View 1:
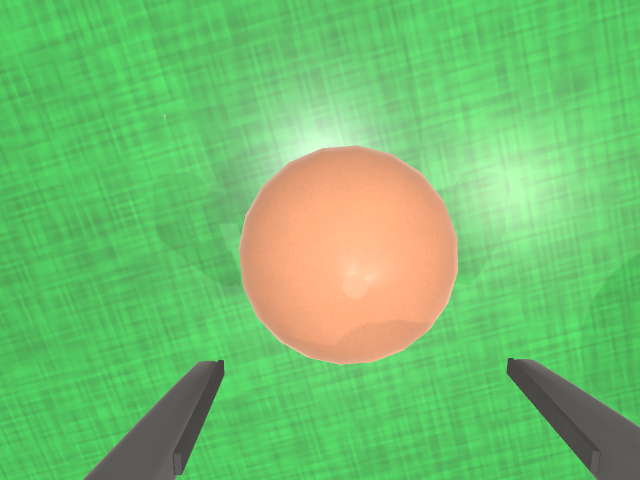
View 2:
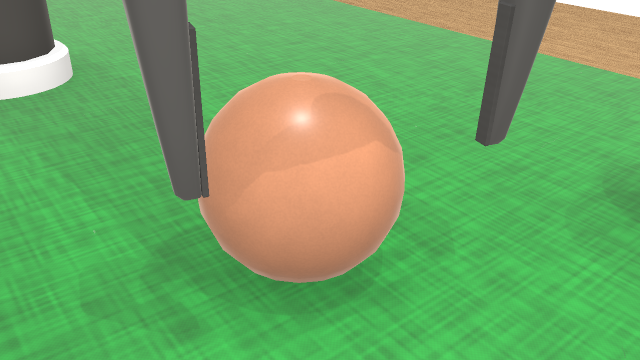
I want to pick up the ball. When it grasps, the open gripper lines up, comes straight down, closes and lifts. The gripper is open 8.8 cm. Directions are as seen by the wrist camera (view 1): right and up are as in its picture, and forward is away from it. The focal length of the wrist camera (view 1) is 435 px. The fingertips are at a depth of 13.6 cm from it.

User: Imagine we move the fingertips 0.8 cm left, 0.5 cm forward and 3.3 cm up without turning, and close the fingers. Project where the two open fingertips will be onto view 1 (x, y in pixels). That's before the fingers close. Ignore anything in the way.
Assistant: [202, 260] and [474, 258]

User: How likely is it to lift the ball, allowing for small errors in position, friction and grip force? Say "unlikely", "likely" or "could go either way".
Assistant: likely
